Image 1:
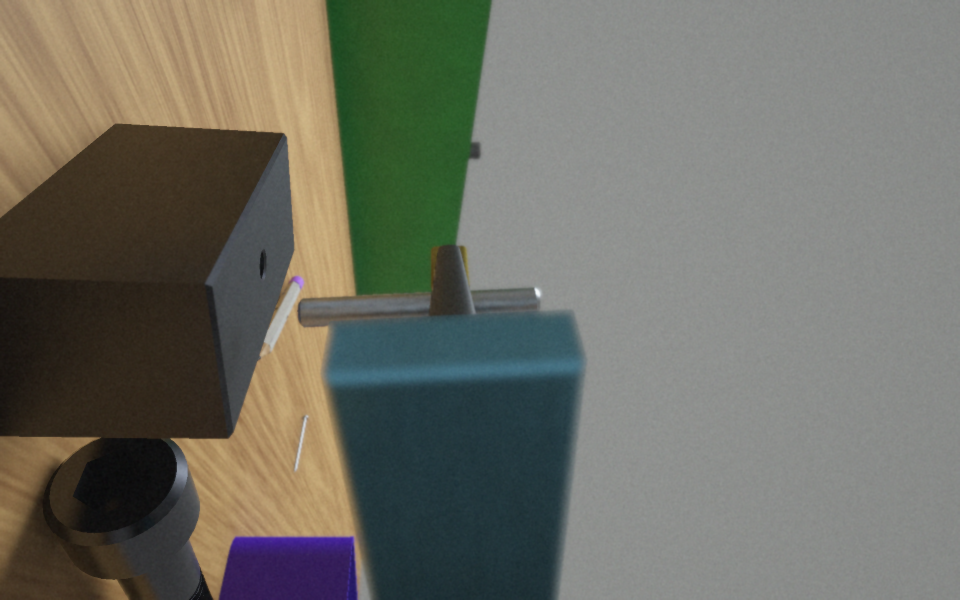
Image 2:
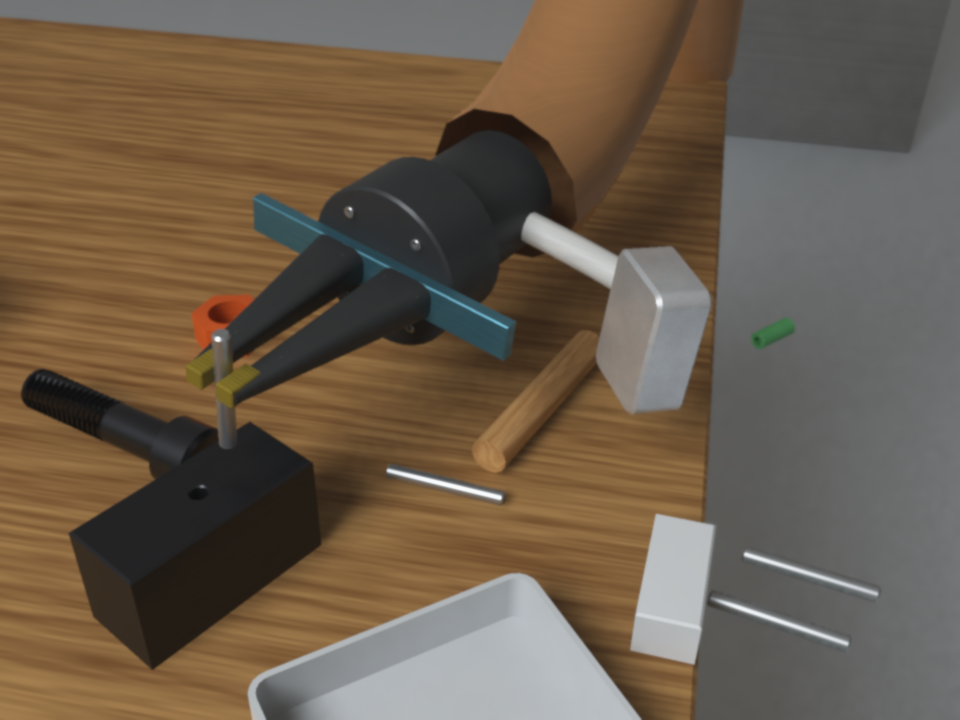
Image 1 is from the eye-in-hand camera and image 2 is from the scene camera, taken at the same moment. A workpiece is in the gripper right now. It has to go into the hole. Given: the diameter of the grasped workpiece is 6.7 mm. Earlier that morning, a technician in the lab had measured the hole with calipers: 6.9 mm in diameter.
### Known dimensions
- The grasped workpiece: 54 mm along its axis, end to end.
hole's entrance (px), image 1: (263, 265)
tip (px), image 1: (299, 313)
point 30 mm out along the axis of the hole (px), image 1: (387, 269)
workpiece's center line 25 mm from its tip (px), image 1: (410, 307)
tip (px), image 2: (228, 444)
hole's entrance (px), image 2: (198, 492)
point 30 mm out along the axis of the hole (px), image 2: (186, 431)
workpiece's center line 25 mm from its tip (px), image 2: (225, 395)
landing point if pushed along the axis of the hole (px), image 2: (231, 466)
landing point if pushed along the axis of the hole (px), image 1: (248, 311)
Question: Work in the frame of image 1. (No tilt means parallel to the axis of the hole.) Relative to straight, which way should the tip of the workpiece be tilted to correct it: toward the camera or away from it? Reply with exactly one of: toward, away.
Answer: toward
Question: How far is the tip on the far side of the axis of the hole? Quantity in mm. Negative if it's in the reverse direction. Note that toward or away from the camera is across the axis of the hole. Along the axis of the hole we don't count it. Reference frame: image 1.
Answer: -13.8
